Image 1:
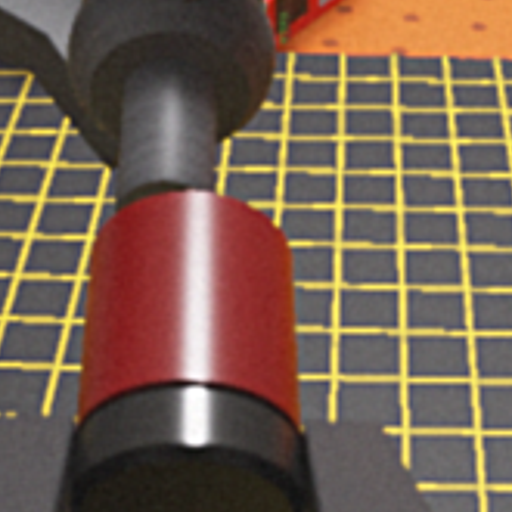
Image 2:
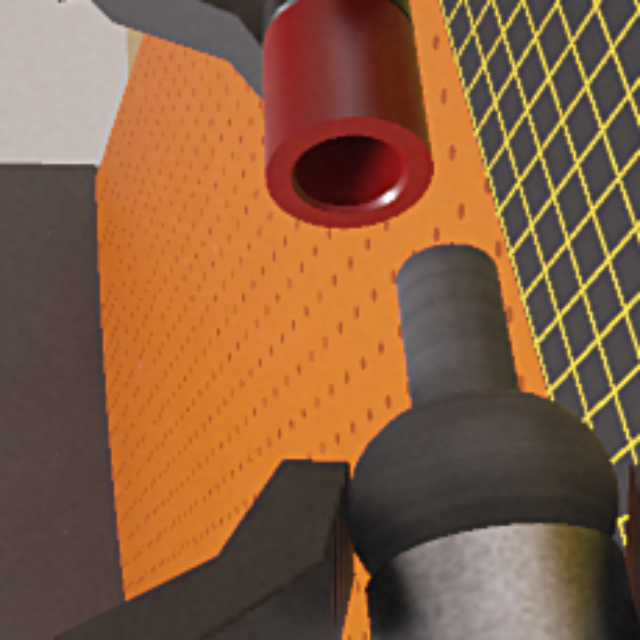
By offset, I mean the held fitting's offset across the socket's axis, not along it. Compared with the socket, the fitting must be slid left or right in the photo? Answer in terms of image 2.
Left
